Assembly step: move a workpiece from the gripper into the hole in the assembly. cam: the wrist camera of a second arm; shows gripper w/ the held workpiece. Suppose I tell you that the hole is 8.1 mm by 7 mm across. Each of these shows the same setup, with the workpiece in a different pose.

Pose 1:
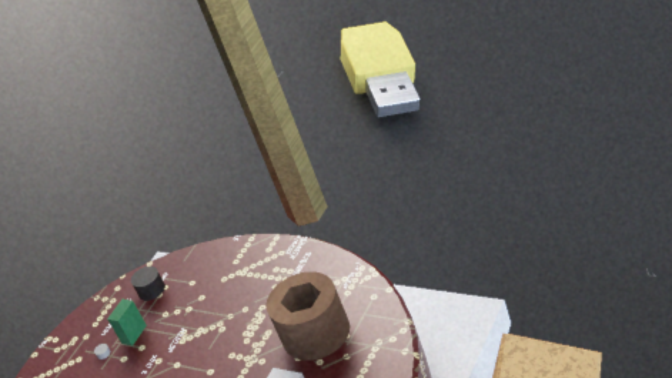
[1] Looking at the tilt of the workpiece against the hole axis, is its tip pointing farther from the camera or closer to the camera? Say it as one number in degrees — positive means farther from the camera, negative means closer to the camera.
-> 0
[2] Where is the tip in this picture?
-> x=308, y=213
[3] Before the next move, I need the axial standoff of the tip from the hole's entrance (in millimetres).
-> 16.8

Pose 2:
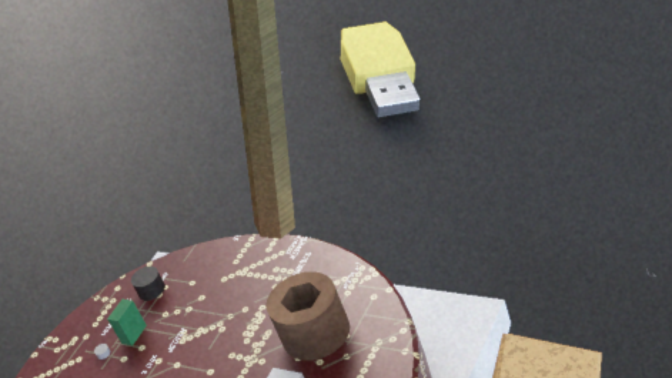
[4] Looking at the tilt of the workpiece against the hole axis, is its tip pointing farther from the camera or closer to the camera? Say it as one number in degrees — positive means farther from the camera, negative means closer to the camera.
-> 4
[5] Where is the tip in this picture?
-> x=274, y=228
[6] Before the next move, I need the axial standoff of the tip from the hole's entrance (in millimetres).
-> 16.6

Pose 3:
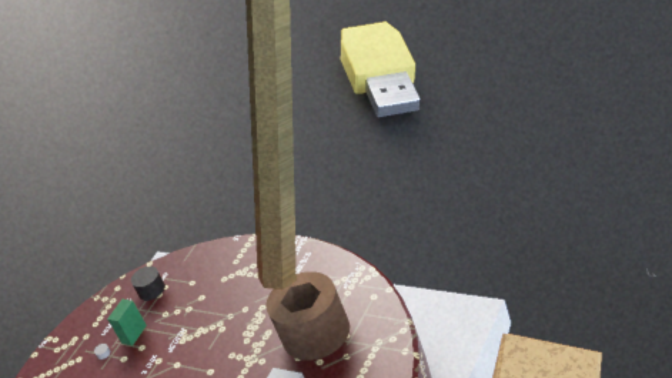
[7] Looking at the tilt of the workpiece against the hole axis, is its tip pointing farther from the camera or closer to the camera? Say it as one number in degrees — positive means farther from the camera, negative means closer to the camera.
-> -5
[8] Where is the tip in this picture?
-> x=277, y=280
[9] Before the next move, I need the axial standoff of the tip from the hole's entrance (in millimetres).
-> 3.5

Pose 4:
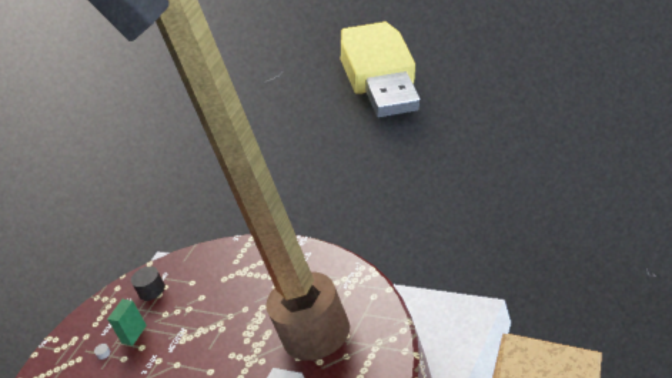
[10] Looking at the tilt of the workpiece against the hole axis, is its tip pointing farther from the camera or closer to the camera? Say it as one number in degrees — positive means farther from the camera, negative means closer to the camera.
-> 0
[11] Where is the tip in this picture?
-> x=296, y=287
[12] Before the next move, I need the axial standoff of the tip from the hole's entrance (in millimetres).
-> 2.8
